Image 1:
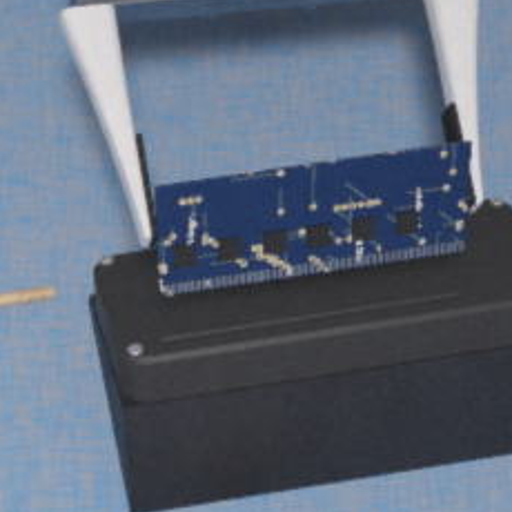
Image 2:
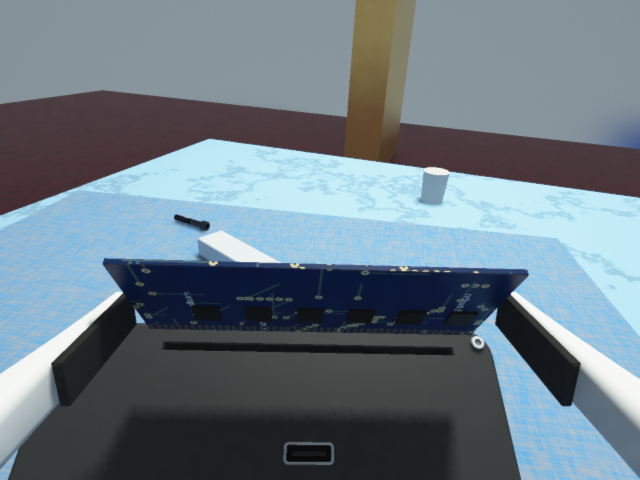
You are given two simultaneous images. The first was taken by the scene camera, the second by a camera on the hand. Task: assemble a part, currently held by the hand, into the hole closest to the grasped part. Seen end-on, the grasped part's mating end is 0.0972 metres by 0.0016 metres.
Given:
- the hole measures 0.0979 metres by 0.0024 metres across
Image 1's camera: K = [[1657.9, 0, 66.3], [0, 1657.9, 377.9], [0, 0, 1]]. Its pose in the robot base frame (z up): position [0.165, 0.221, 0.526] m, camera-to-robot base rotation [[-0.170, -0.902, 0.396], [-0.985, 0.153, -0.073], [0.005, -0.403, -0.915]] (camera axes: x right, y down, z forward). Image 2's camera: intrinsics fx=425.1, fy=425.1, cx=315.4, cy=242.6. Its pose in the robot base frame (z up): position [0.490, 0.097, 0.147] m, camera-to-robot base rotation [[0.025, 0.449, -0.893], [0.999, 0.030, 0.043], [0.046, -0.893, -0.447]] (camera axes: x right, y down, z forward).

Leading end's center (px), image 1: (312, 272)
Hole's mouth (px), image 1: (313, 318)
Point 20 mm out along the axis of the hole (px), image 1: (313, 265)
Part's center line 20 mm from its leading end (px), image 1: (313, 217)
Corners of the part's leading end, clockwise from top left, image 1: (167, 292), (454, 249), (456, 252), (168, 295)
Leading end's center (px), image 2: (312, 329)
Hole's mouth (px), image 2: (309, 348)
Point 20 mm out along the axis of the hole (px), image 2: (312, 326)
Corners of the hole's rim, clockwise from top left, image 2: (169, 342), (446, 348), (447, 354), (167, 349)
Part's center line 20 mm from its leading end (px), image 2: (316, 301)
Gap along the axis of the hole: 17.3 mm
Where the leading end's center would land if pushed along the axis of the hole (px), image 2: (310, 349)
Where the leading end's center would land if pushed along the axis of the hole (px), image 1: (312, 318)
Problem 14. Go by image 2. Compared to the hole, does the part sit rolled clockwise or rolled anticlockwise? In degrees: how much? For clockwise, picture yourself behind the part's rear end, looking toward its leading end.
0.0 degrees
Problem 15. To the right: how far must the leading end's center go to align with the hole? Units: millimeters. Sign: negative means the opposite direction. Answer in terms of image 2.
-0.2
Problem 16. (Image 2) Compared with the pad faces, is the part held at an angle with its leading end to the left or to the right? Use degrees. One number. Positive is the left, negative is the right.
2.8
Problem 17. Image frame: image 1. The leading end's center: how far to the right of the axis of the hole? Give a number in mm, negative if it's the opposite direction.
-0.2
